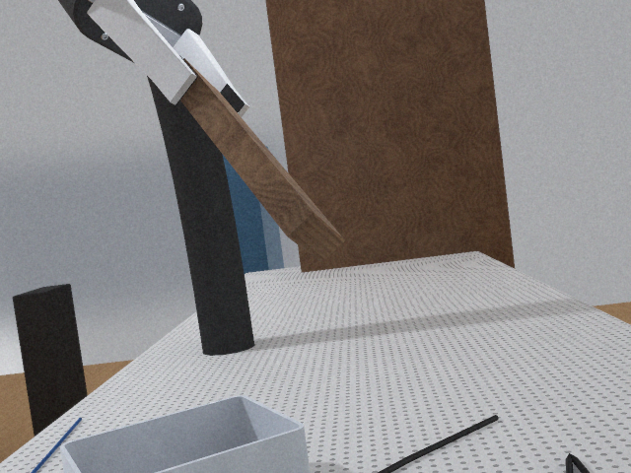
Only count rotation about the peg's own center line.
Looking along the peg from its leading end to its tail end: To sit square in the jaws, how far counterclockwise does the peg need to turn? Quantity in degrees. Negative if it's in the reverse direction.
11.1

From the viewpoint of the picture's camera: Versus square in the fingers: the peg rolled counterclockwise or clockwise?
Clockwise
